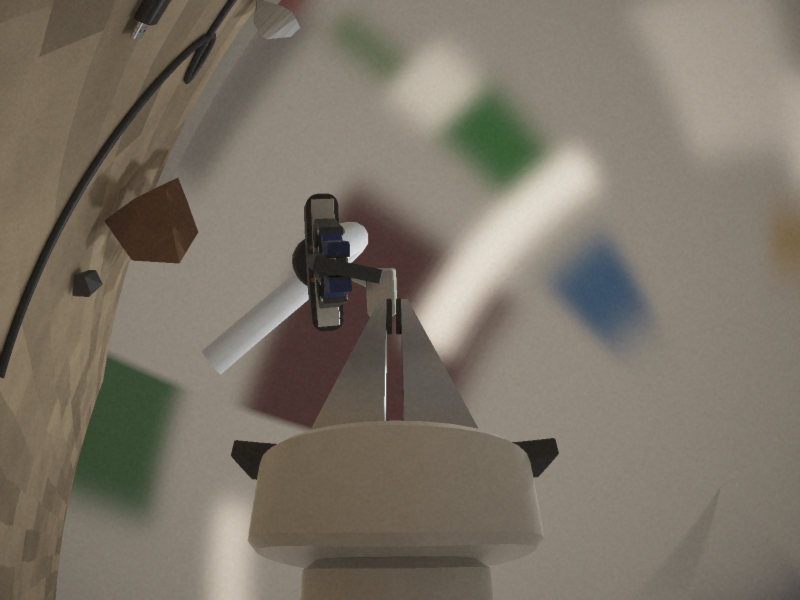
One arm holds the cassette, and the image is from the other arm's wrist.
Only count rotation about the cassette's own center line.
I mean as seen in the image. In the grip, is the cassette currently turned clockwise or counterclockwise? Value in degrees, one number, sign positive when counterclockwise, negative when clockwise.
-15
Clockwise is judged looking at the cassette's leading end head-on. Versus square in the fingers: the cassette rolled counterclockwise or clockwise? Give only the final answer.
Clockwise
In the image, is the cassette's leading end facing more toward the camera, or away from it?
Toward
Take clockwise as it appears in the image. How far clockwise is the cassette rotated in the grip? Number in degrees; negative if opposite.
+15
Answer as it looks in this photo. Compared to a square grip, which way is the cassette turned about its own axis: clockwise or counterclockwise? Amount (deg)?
15° clockwise
